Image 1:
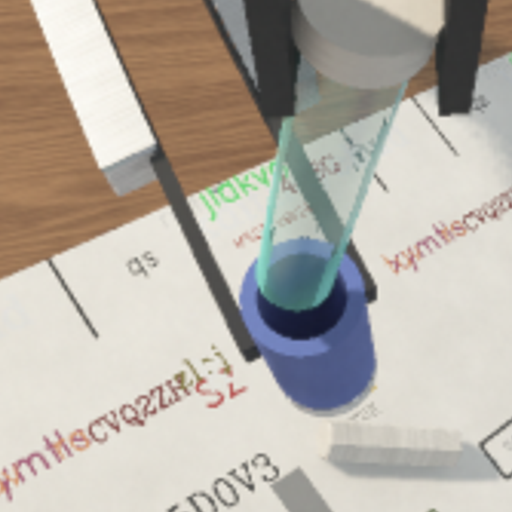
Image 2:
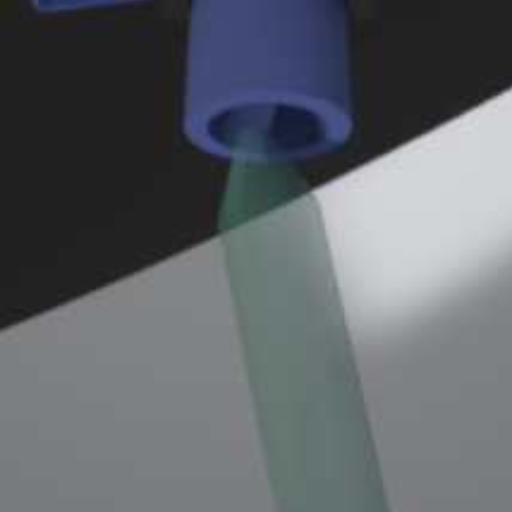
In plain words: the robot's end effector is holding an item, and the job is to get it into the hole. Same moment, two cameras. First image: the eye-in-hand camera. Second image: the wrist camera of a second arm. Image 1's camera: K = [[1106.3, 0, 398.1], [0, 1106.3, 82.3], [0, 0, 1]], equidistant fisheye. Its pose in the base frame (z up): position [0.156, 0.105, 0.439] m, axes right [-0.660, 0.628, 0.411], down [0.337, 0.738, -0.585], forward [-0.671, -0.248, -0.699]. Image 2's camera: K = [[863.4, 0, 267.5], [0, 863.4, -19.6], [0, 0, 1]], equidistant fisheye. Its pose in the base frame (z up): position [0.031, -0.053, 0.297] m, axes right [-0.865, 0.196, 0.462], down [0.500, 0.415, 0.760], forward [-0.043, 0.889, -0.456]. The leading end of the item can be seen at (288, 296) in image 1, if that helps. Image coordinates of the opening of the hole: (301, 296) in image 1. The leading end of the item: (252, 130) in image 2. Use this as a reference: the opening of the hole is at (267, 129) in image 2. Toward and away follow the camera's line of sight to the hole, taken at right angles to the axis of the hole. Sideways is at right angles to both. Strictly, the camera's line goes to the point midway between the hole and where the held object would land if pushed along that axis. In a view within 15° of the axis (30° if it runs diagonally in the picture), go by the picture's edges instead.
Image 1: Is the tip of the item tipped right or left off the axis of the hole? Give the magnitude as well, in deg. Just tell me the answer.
Left, 12°
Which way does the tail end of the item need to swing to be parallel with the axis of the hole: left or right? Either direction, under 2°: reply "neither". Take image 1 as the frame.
Left
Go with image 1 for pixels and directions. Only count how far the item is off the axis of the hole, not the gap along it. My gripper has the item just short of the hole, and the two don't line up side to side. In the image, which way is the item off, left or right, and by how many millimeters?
Left, 2.5 mm
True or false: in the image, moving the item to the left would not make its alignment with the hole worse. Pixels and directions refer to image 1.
False
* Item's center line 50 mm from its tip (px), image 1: (317, 192)
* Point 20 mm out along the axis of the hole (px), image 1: (290, 261)
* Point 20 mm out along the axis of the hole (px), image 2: (267, 257)
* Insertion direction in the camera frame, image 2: [0.00, -0.82, 0.57]
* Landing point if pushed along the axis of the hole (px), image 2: (252, 127)
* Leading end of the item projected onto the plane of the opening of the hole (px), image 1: (288, 297)
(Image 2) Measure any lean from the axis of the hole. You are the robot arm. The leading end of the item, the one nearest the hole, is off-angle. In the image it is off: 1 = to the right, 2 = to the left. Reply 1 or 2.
2
